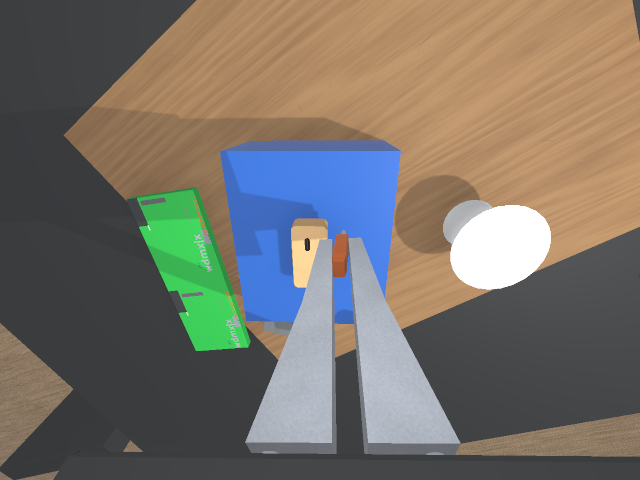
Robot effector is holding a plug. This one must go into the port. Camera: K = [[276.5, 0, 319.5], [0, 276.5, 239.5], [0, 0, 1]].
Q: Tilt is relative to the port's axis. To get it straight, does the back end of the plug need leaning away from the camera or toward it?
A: Toward the camera
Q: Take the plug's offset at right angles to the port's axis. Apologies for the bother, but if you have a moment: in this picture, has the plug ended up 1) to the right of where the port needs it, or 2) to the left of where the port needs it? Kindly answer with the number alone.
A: 1
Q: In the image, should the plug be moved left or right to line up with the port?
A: Left
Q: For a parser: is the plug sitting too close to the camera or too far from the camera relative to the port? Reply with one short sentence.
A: It is too close to the camera.
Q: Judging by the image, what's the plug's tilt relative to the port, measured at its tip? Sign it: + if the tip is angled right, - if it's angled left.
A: 4.8°
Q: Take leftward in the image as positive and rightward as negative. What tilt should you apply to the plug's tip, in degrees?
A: 4.8°
